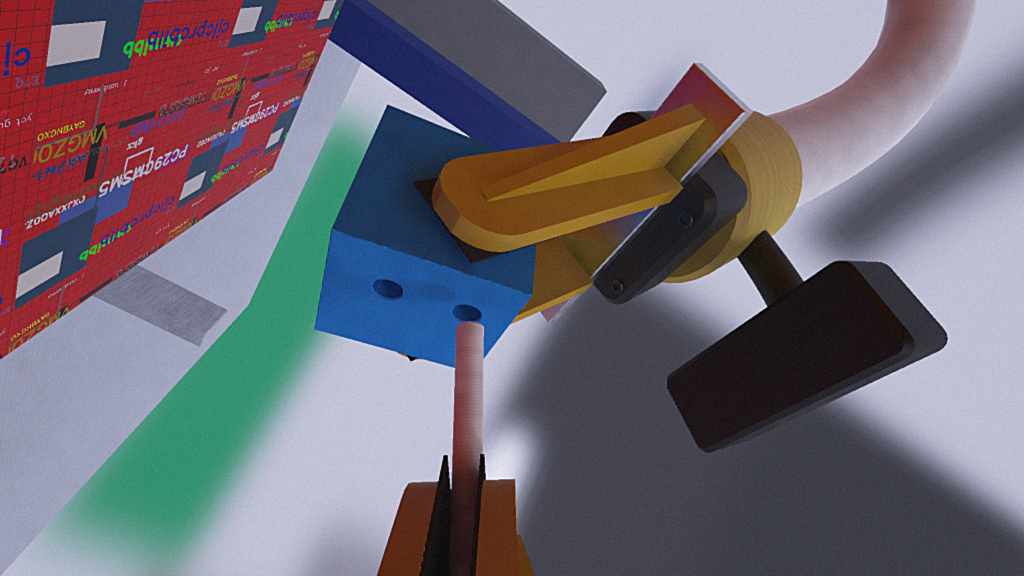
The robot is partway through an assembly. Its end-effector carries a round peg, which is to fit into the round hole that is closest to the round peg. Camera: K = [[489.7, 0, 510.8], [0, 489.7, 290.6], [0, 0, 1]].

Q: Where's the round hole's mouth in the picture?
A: [466, 314]
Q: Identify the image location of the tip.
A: [469, 325]
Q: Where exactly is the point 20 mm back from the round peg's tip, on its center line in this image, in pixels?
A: [468, 432]
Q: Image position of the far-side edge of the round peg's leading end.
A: [468, 328]
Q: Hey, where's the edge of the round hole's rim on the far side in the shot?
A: [465, 322]
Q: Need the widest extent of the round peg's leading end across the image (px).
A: 23
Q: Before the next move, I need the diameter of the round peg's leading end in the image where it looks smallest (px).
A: 8
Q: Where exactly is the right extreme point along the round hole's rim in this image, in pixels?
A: [480, 316]
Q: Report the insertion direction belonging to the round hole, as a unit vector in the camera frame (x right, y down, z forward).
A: [0.09, -0.78, 0.62]
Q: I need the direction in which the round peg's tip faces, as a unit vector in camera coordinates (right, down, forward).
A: [-0.02, -0.91, 0.40]
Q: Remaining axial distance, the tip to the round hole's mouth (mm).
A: 6 mm
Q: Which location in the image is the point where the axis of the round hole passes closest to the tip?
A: [461, 339]
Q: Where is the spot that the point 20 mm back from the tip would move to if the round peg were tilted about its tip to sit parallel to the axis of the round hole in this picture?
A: [453, 423]
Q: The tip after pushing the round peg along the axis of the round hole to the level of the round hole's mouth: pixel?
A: [474, 299]
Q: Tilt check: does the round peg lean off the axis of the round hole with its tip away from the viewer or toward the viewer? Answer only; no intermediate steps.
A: Toward
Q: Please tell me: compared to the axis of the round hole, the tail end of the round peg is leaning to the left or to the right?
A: Right
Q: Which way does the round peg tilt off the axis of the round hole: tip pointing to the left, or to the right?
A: Left
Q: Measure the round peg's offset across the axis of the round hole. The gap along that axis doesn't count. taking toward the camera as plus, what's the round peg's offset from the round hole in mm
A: +5 mm
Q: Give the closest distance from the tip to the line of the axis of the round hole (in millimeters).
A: 6
